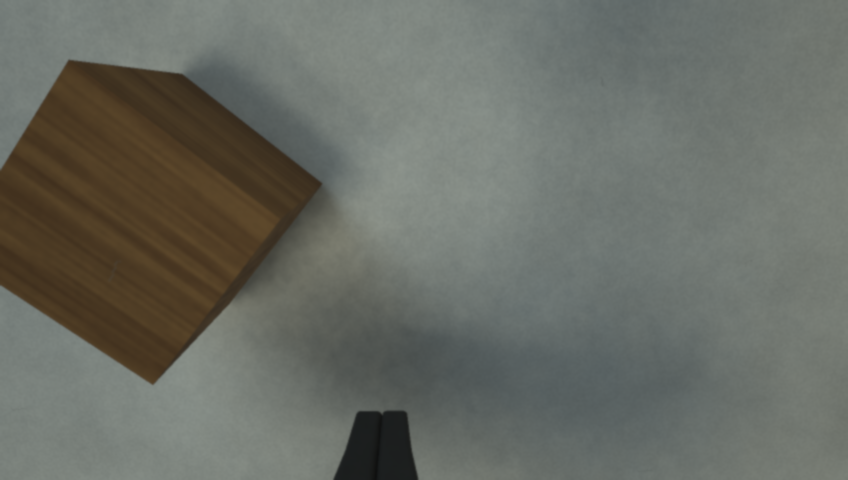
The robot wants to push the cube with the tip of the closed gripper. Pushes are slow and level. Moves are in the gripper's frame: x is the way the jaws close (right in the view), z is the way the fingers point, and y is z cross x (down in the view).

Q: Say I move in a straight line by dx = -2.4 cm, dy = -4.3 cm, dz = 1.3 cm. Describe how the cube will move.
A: It slides, and turns counterclockwise by about 20° (seen from above).
